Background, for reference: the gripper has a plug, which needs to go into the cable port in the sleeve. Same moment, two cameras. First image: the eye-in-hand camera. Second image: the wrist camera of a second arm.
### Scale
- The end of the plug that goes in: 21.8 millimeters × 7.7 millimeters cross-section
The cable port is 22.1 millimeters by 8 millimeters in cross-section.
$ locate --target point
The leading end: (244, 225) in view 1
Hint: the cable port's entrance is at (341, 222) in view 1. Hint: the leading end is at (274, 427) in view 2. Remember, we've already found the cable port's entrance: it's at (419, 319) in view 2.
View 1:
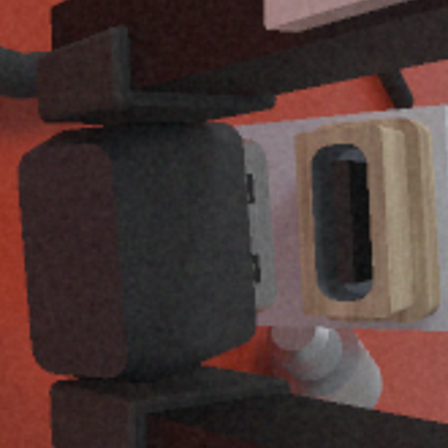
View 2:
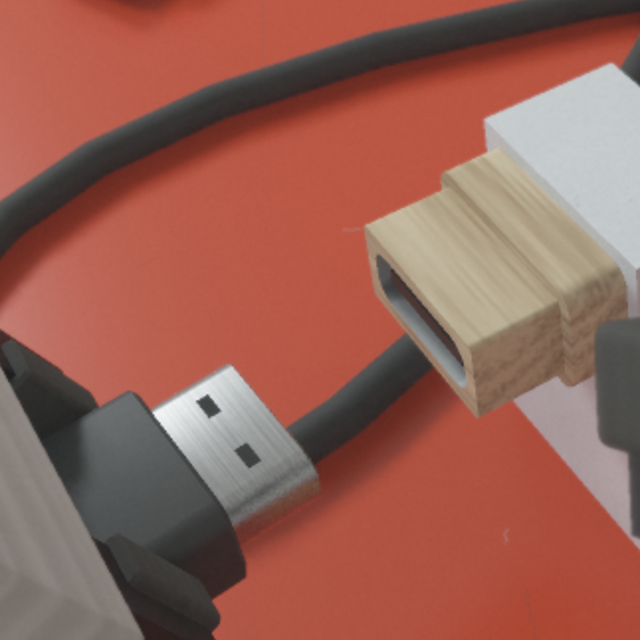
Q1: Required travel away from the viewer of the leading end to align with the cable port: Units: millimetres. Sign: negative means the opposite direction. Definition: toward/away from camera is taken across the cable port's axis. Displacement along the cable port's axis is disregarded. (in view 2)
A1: -4.4
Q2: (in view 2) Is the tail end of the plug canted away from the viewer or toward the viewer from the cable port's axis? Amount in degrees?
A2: 0°
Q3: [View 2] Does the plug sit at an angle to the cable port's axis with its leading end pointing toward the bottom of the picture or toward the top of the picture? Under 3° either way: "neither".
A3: Up
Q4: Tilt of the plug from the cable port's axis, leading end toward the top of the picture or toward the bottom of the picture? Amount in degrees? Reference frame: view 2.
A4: Up, 5°
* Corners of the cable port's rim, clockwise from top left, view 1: (309, 146), (366, 141), (374, 301), (317, 300)
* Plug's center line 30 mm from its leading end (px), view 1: (110, 253)
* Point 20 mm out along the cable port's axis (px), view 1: (289, 225)
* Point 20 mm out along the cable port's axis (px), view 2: (270, 393)
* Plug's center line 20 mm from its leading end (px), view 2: (122, 521)
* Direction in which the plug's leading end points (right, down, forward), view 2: [0.78, -0.44, 0.44]
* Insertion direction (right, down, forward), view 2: [0.83, -0.36, 0.43]
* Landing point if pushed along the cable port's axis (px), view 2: (424, 352)
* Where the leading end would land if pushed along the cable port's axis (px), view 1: (300, 222)
